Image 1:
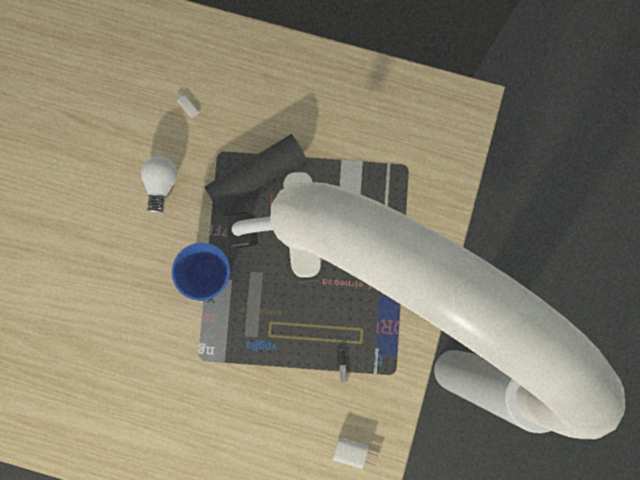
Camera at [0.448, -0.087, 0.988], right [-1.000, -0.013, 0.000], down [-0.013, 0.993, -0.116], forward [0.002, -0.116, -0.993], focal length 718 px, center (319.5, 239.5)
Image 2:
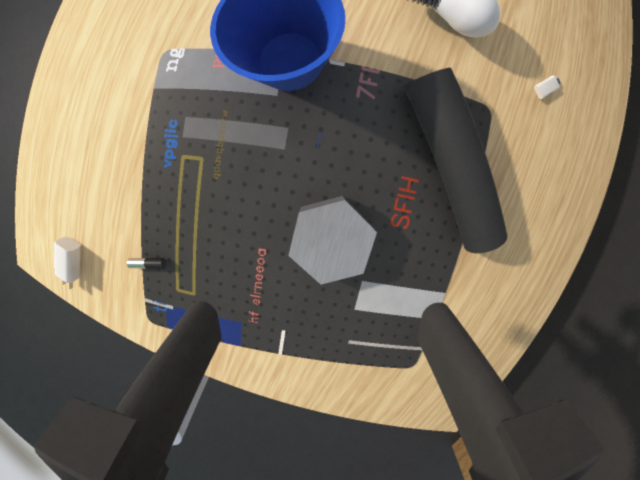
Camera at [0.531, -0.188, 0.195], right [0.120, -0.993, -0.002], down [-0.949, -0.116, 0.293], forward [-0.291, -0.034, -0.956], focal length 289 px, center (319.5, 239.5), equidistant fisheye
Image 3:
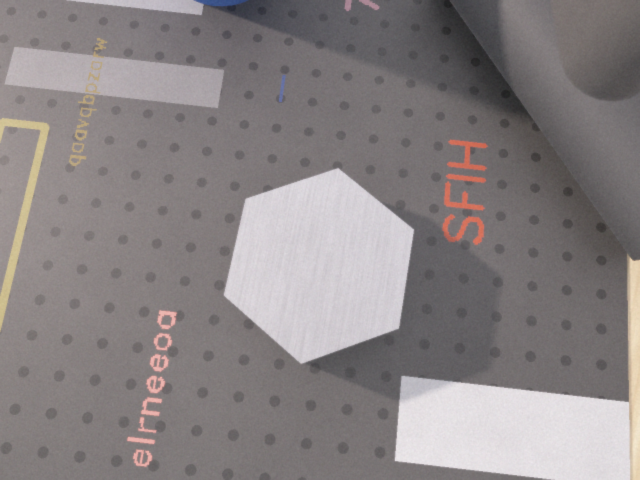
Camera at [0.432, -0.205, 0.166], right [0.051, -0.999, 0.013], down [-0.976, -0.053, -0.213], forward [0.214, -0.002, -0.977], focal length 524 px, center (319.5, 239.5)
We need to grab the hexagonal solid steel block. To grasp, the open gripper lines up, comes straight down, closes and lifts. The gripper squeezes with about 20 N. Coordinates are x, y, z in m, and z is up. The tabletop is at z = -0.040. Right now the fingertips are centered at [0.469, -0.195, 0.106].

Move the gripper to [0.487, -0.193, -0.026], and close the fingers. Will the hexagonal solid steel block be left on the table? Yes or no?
Yes

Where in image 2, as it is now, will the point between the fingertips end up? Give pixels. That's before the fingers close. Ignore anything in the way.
[320, 210]
